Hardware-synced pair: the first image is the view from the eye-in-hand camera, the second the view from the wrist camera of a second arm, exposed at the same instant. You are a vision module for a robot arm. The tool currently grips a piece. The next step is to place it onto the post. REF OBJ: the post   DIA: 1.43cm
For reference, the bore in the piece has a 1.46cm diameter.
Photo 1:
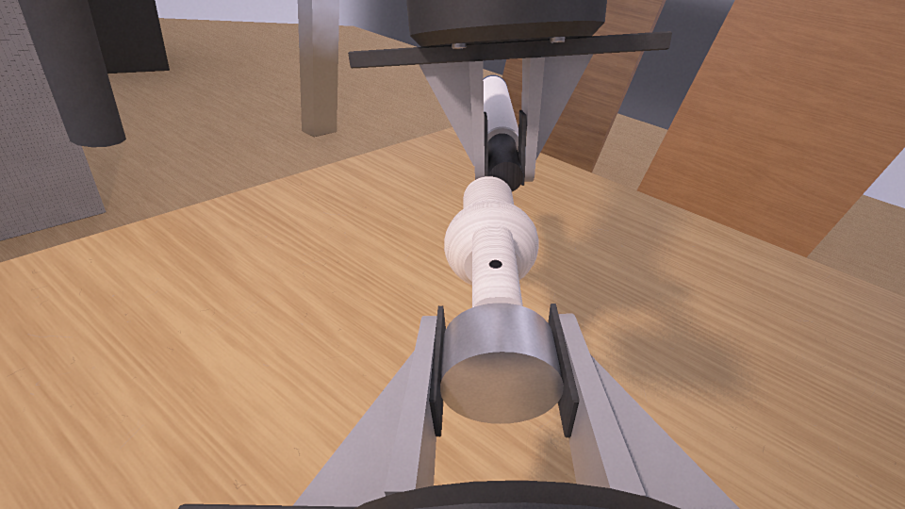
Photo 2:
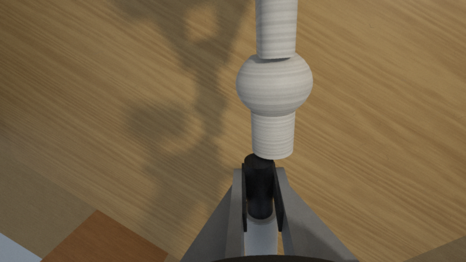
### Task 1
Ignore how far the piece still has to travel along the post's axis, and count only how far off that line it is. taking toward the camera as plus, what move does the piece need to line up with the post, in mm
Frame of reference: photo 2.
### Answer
+9.6 mm

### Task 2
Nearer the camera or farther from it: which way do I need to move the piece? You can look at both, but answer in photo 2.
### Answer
Nearer the camera.

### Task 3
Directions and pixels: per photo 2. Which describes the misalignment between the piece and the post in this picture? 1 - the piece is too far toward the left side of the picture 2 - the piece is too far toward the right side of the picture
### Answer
2

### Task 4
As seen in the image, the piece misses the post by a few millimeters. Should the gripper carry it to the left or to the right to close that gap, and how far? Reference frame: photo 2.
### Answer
To the left, 6.7 mm
